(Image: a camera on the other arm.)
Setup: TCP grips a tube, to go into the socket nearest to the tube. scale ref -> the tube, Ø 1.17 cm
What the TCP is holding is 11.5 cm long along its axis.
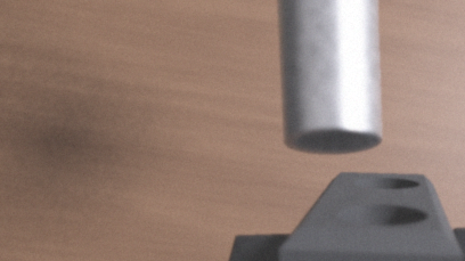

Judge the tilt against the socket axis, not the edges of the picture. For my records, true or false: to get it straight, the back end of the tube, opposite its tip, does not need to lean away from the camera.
True
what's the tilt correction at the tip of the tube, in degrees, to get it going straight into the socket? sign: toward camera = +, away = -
-20°
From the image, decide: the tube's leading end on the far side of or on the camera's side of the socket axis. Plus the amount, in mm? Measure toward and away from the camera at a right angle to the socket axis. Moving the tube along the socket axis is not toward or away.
Camera's side, 4 mm
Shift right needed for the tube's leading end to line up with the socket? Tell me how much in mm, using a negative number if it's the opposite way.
+6
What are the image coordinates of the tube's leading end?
[333, 142]
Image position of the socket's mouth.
[382, 214]
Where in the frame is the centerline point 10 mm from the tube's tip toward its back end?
[329, 55]
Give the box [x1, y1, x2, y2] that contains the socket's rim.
[336, 204, 428, 225]
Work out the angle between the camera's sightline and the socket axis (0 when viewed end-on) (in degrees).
77°
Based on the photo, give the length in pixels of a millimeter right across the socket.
7.4
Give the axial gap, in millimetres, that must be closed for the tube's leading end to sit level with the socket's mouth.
10 mm
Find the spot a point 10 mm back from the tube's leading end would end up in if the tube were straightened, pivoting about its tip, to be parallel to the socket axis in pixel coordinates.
[332, 46]
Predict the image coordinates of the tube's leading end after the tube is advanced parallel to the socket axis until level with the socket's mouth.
[333, 221]
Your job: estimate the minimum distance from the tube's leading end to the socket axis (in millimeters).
8 mm
